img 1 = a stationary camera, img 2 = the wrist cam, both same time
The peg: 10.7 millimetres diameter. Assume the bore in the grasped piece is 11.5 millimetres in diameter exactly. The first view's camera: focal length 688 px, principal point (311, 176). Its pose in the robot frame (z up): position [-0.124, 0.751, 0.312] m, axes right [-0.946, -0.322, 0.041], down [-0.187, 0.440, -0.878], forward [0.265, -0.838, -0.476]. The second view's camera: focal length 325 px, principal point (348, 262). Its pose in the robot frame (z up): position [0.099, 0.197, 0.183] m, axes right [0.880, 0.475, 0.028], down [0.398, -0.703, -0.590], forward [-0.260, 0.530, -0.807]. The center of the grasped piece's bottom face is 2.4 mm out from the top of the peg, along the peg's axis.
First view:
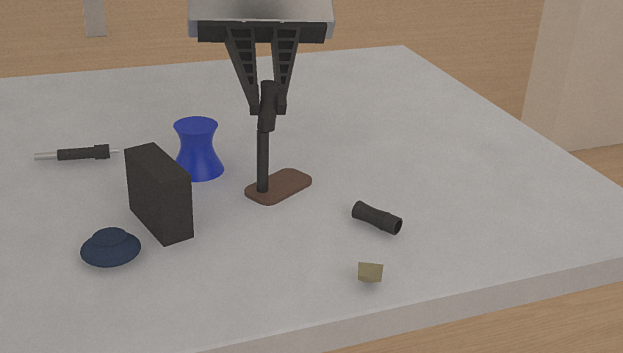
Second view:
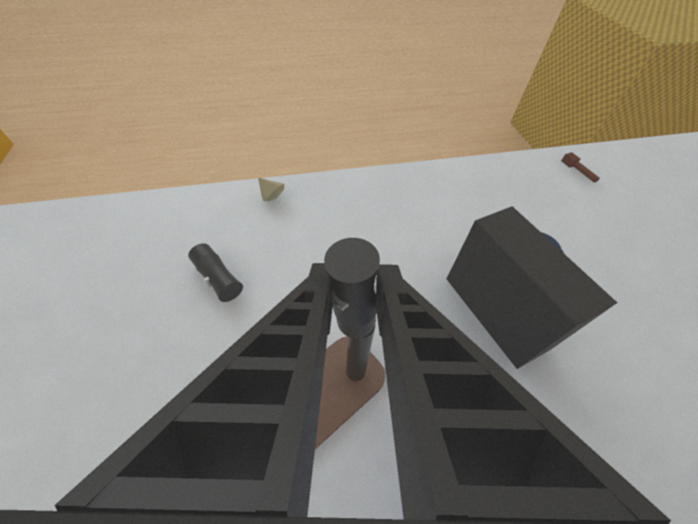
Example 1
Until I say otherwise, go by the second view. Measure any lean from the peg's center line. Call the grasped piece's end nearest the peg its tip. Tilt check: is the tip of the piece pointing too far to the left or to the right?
right
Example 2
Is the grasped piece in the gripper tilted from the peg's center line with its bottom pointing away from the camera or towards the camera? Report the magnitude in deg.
1 degree away
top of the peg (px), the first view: (262, 131)
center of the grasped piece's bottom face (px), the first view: (265, 128)
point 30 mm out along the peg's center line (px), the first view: (263, 98)
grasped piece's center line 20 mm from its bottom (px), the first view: (267, 107)
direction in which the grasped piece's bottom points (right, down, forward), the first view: [-0.12, 0.89, 0.45]
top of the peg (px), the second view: (362, 324)
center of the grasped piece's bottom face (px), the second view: (356, 320)
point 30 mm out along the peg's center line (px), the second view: (367, 284)
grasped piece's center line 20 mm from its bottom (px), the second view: (354, 295)
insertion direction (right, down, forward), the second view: [-0.03, 0.59, 0.81]
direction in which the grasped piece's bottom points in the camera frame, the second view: [0.05, 0.58, 0.81]
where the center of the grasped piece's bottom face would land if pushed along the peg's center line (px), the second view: (356, 322)
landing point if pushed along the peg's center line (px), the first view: (265, 131)
